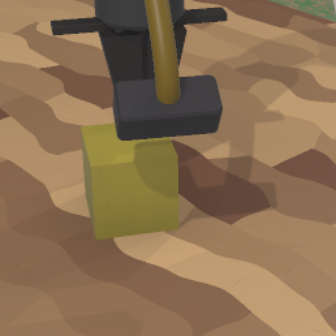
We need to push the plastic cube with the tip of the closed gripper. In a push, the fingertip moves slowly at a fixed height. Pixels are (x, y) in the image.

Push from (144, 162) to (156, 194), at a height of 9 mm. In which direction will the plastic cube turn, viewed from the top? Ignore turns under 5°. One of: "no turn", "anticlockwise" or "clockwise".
clockwise
